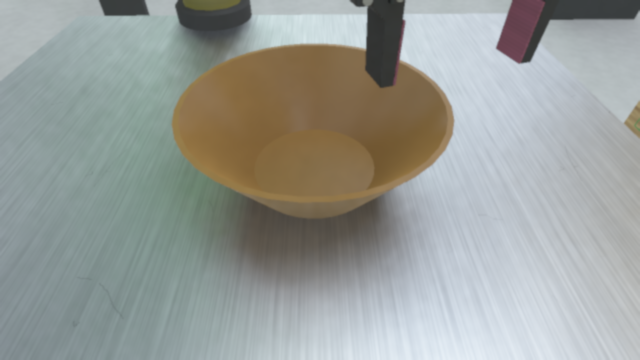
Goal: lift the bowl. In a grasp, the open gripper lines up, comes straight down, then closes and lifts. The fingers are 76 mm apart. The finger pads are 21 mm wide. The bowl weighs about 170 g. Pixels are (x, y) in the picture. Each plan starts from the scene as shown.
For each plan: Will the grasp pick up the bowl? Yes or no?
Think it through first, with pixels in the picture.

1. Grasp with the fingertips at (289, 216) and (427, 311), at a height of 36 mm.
Way in: a finger hits the bowl at (280, 194).
Answer: No

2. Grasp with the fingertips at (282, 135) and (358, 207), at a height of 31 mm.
Way in: a finger hits the bowl at (355, 191).
Answer: No
